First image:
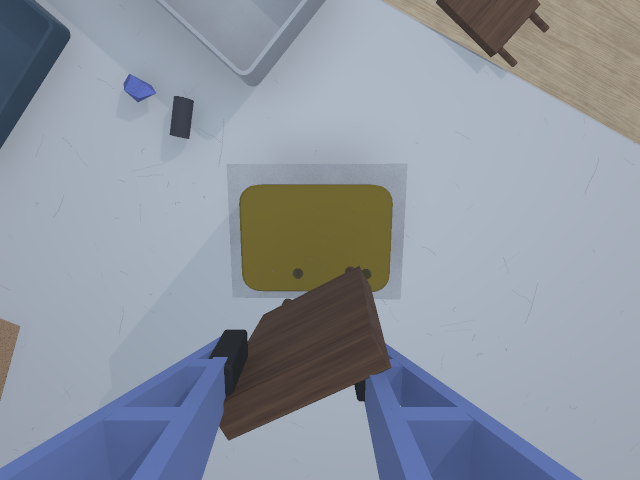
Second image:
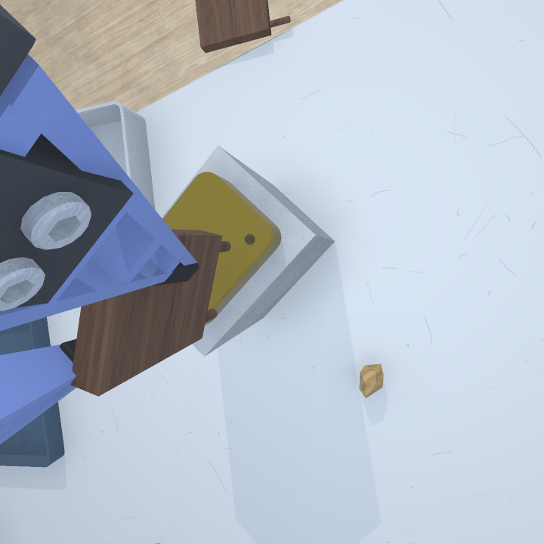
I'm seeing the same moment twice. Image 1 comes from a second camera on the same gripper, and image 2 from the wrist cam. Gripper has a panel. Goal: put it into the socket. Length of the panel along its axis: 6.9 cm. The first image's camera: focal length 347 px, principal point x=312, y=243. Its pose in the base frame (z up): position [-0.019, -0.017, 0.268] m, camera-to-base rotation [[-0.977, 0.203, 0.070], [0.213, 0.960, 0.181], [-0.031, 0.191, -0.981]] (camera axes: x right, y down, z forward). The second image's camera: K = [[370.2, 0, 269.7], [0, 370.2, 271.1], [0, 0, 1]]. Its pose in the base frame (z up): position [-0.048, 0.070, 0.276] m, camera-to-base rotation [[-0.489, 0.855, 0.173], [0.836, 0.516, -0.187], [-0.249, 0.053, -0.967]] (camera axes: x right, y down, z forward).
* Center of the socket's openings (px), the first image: x=331, y=274
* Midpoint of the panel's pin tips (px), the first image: x=318, y=287
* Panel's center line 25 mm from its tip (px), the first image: x=313, y=310
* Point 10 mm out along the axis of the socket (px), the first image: x=332, y=281
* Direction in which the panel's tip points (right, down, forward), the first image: [0.09, -0.18, 0.98]
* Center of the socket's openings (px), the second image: x=228, y=264
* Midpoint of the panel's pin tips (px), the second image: x=219, y=280
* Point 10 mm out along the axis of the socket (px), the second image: x=219, y=265
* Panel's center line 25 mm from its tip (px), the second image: x=189, y=288
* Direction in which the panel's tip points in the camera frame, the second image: [0.29, -0.09, 0.95]
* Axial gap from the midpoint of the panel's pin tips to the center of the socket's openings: 0.0071 m
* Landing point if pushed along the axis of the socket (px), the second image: x=226, y=279
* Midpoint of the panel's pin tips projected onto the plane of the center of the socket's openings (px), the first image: x=319, y=281
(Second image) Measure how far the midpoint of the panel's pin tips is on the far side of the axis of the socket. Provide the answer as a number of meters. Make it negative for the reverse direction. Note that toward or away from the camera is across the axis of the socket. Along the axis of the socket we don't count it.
+0.0019
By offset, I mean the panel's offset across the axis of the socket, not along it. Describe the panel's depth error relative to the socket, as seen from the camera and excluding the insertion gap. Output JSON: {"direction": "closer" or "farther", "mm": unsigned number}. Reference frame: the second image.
{"direction": "farther", "mm": 1.9}
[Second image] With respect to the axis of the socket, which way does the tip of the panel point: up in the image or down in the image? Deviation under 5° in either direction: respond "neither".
neither
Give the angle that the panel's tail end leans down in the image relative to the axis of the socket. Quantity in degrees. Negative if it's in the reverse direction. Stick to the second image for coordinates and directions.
+2
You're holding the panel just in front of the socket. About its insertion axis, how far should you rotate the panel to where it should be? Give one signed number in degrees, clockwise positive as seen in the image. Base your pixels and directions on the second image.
+29°
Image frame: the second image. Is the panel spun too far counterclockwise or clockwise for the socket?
Counterclockwise
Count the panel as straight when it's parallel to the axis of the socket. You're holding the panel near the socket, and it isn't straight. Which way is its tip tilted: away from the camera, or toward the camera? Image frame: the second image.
toward
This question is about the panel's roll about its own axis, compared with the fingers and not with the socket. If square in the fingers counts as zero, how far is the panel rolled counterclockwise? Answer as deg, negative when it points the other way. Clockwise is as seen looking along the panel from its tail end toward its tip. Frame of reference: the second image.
+29
